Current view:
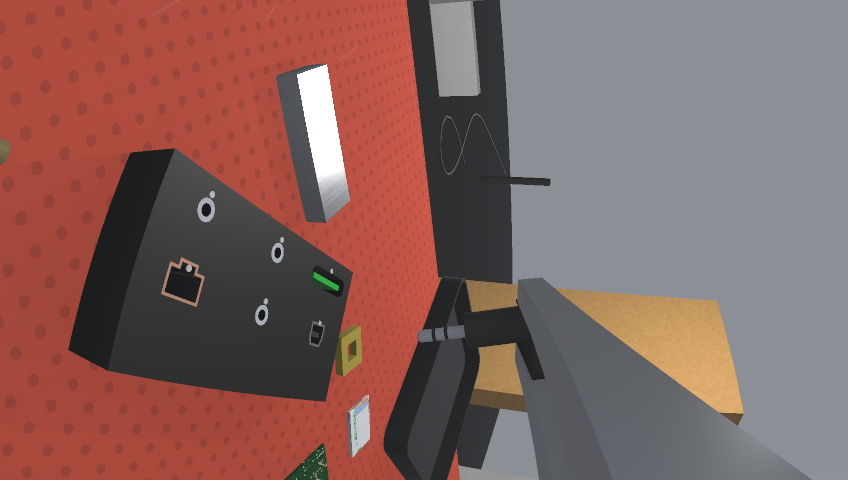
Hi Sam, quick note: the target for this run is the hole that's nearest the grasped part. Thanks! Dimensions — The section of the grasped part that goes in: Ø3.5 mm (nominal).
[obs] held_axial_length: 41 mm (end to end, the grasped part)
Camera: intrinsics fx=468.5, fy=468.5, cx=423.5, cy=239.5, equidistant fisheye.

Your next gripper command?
Tilt the grasped part's back end 14° down in the image and 4° toward the camera, pivoting on its tip. Shift the grasped part 1.8 mm down in the image and 2.3 mm toward the camera. Then guide it straight in.
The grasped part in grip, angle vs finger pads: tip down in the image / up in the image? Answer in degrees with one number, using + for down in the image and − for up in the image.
10
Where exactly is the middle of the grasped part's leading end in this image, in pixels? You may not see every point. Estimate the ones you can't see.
(418, 336)
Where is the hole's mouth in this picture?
(261, 315)
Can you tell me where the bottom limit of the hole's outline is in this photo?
(260, 320)
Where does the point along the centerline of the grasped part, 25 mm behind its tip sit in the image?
(506, 325)
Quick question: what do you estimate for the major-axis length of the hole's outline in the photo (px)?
12 px
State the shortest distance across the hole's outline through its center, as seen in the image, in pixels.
7 px
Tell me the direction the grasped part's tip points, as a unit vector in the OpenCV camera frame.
[-0.96, 0.16, 0.22]
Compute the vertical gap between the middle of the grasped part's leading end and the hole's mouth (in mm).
54.3 mm
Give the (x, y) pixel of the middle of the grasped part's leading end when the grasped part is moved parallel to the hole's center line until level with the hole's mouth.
(266, 310)
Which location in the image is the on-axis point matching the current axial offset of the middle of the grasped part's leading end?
(415, 342)
